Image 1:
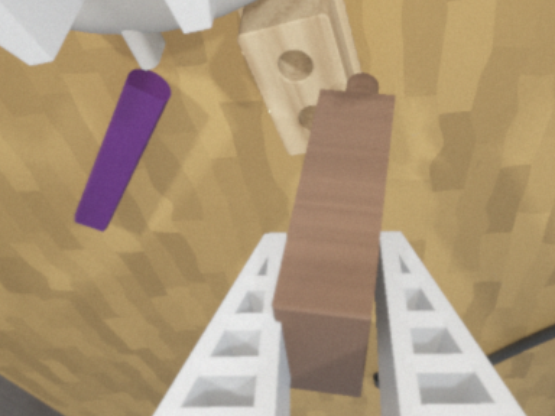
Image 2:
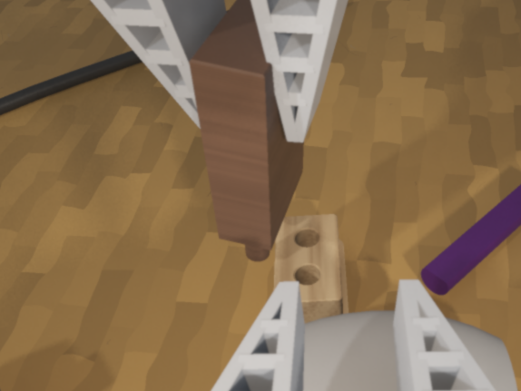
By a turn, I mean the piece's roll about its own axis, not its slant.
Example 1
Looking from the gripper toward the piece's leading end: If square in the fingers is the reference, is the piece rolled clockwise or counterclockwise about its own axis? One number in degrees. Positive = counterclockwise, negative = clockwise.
0
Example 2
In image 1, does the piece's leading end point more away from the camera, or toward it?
away
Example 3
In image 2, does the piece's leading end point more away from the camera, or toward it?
away
